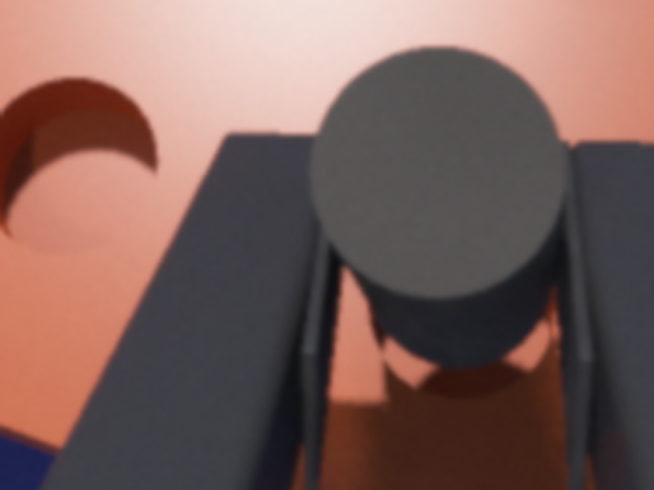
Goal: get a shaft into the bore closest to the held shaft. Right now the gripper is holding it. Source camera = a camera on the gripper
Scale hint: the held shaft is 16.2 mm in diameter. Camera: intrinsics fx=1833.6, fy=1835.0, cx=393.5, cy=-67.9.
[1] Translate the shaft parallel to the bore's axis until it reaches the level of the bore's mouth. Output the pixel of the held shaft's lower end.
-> [457, 302]

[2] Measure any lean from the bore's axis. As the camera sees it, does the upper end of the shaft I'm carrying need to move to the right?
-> Yes

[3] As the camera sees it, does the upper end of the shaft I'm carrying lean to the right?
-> No

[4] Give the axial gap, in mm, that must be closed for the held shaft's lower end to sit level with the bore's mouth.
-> Unclear from nearly end-on: about 3 to 21 mm. A side view would settle it.

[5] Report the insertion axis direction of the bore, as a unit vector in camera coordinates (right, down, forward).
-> [0.02, 0.37, 0.93]

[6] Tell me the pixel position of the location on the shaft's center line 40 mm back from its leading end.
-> [439, 178]

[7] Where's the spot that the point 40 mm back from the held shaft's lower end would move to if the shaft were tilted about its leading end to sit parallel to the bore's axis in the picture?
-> [464, 151]

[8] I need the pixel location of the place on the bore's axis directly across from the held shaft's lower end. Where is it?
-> [463, 272]

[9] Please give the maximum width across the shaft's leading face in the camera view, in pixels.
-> 190 px

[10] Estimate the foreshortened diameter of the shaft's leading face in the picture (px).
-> 188 px

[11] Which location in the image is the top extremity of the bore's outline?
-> [460, 210]

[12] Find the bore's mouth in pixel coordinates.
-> [461, 303]

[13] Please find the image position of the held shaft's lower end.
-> [459, 272]

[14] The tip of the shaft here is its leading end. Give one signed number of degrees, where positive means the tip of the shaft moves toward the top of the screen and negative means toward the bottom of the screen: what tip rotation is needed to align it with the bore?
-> -2.5

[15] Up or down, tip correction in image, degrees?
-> Down 2.5°

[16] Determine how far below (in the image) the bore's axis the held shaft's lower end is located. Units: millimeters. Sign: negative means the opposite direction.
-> 0.0

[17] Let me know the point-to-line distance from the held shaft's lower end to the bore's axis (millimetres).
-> 0.3 mm
